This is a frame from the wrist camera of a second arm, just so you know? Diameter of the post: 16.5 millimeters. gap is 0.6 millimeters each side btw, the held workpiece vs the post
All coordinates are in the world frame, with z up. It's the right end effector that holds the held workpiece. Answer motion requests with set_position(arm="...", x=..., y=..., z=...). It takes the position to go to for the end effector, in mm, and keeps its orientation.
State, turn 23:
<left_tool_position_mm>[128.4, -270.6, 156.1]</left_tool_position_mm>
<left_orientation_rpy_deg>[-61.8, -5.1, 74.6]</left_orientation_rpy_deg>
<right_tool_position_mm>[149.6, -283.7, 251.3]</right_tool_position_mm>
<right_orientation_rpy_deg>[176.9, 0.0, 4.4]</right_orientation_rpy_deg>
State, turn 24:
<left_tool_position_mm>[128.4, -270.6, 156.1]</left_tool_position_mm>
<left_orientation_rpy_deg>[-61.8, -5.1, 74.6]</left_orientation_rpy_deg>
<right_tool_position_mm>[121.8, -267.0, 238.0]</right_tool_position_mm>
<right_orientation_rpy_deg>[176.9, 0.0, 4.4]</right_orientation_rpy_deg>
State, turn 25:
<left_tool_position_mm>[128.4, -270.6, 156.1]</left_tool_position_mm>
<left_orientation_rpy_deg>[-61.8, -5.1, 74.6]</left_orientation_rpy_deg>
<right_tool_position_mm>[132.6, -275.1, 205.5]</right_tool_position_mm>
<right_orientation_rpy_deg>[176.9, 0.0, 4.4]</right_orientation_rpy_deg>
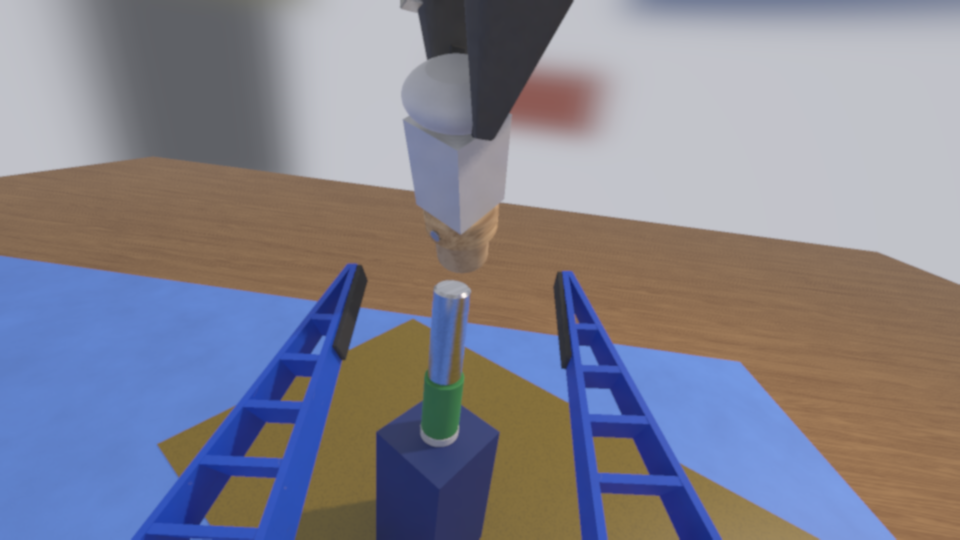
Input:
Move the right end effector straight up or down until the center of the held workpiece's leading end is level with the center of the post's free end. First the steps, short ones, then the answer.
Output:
Now at [132.6, -275.1, 205.5]
Move by [0.0, 0.0, -15.6]
x: 132.6 + 0.0 = 132.6
y: -275.1 + 0.0 = -275.1
z: 205.5 - 15.6 = 189.9
So: set_position(arm="right", x=132.6, y=-275.1, z=189.9)
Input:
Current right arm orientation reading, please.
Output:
[176.9, 0.0, 4.4]
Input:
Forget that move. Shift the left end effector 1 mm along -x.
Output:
set_position(arm="left", x=127.4, y=-270.6, z=156.1)
